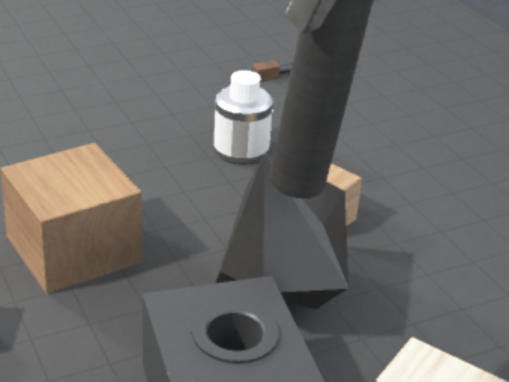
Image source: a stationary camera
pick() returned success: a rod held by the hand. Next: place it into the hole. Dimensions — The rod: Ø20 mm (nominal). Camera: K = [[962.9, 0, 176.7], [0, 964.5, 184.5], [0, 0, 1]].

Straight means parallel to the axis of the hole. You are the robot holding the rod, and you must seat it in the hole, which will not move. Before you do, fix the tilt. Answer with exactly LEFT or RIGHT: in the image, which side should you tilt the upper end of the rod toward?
LEFT
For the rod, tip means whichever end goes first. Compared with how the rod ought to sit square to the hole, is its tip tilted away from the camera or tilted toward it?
Away from the camera
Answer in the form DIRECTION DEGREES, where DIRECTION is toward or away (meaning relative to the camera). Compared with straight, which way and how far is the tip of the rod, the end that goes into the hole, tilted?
away 6
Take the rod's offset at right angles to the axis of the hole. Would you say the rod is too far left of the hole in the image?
No
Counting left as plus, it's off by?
-18.1 mm
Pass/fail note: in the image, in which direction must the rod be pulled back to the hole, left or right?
Left
